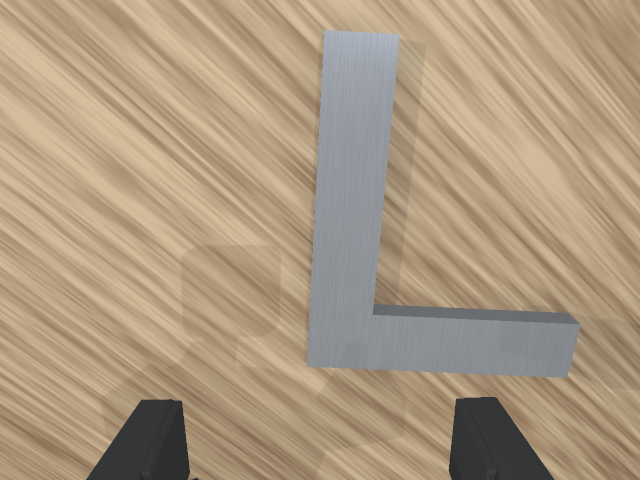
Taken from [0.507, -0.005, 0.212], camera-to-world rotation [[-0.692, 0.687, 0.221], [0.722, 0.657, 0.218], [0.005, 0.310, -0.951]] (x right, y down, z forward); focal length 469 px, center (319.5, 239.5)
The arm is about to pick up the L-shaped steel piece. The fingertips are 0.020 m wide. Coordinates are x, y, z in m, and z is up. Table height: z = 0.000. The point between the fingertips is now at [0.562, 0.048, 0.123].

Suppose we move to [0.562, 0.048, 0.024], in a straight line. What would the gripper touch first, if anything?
Nothing

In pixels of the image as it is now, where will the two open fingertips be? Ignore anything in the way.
[247, 273] and [388, 272]
